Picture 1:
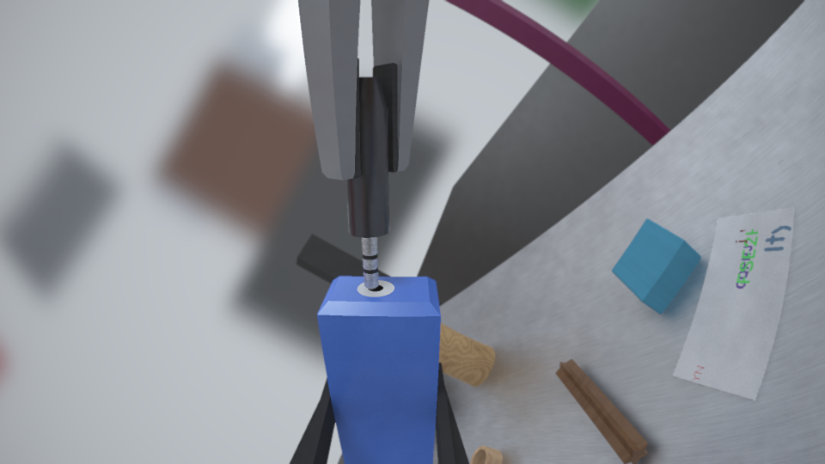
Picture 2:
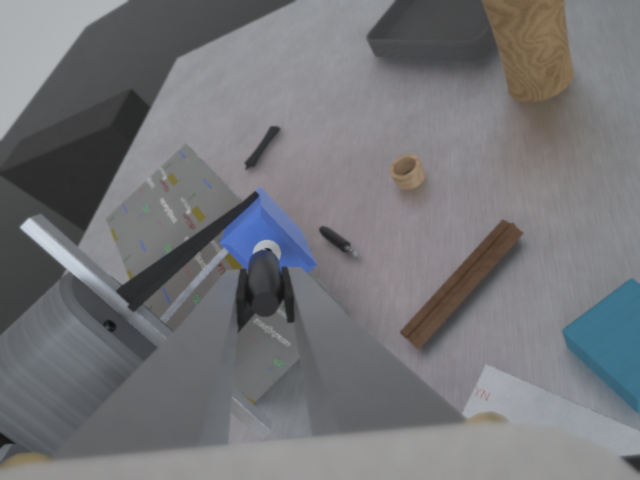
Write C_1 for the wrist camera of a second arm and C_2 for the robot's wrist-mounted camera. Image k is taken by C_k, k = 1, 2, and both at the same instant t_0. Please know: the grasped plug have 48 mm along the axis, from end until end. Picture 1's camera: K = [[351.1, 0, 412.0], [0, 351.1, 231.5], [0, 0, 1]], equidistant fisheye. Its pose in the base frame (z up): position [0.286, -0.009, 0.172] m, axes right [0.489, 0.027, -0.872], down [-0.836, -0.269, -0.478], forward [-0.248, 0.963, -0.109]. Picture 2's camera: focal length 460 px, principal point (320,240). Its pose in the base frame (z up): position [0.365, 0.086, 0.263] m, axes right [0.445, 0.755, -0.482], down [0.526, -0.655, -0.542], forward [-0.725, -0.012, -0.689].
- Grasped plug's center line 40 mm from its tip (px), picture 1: (366,114)
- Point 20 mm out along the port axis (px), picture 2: (268,270)
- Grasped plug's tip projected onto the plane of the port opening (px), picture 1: (371,289)
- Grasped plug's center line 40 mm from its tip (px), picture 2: (264,293)
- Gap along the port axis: 1 mm
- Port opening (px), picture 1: (375,288)
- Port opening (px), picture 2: (267,253)
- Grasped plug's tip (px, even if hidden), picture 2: (263,253)
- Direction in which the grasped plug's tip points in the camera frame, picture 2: [-0.13, -0.21, 0.97]
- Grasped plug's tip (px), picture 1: (371,286)
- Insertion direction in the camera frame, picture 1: [0.00, 0.95, 0.30]
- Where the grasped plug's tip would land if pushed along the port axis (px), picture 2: (263,253)
